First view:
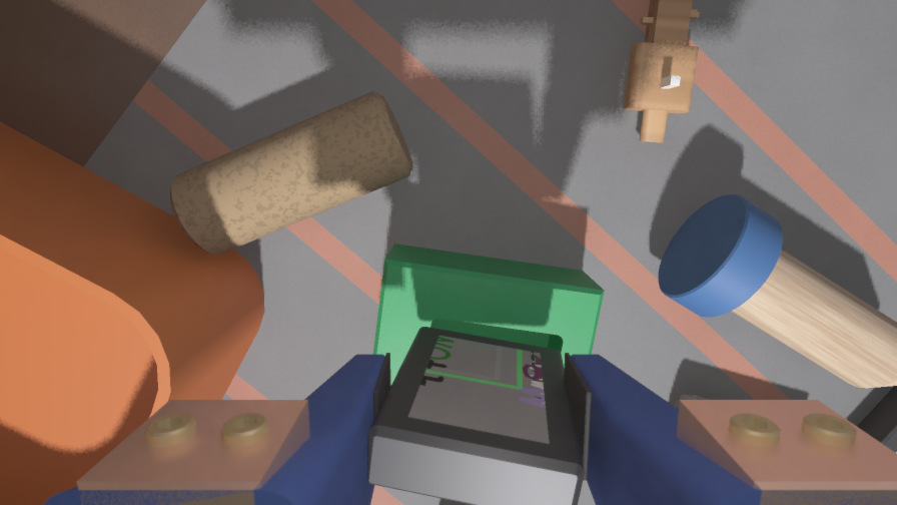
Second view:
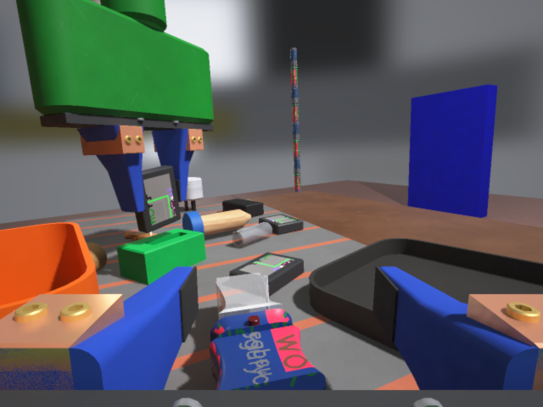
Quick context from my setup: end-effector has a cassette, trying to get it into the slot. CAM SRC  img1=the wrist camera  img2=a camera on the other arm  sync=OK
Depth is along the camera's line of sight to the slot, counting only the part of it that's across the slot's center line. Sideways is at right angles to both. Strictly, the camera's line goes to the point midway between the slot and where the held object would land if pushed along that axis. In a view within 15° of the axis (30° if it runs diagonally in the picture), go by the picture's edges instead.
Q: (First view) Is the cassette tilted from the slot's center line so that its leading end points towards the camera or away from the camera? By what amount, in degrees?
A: towards, 0.9°

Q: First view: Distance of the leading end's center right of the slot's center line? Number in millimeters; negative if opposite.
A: -2.4

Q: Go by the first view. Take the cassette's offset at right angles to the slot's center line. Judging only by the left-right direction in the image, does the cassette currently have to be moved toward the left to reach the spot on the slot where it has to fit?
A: No

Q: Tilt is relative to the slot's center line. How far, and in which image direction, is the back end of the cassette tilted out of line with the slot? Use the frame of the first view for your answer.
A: 7.1° to the left

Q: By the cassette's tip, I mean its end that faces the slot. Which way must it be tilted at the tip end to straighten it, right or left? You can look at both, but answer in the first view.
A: left
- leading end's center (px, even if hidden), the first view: (486,356)
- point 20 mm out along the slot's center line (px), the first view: (501,380)

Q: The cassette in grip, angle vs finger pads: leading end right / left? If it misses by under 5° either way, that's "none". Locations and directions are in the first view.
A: right
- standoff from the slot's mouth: 11.2 mm
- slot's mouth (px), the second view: (167,238)

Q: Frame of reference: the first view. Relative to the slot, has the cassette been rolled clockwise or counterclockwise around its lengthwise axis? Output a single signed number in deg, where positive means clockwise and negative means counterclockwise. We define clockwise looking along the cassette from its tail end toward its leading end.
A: -0.3

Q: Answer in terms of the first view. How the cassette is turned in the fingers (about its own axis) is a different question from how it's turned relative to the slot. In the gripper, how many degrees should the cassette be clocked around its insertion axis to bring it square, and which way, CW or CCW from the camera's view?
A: 7.8° CCW
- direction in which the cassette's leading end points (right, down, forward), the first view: [0.12, -0.22, 0.97]
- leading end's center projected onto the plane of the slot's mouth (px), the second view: (162,238)
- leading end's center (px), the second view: (160,225)
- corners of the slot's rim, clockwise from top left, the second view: (143,243), (179,231), (188,233), (153,245)
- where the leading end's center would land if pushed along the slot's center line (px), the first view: (484,340)
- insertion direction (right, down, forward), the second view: [0.05, 0.98, 0.18]
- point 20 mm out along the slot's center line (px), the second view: (164,213)

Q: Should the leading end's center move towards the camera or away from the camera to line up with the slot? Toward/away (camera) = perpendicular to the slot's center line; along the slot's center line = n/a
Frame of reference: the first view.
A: away

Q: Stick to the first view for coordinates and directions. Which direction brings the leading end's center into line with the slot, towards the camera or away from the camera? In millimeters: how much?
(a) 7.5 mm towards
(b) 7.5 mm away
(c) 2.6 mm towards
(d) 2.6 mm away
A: d
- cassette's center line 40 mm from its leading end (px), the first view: (472,459)
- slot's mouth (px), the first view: (494,347)

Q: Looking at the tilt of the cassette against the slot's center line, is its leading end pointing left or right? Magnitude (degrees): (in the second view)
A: right, 3.3°

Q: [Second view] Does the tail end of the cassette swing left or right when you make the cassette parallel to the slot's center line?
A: right

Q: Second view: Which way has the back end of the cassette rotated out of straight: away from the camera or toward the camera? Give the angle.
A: Toward the camera, 6.4°
